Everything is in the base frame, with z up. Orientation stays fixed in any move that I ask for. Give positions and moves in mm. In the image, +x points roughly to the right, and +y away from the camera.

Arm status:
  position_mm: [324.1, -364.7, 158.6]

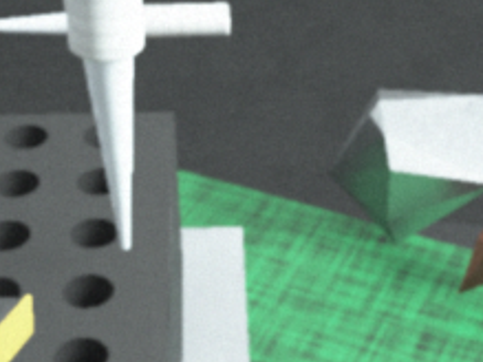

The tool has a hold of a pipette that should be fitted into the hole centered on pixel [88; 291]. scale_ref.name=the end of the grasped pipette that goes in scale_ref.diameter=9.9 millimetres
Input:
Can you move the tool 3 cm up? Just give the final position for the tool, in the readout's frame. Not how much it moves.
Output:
[324.1, -364.7, 188.6]
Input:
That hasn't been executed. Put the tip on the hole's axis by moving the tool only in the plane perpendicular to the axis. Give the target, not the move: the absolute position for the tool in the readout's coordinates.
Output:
[315.0, -368.2, 158.6]
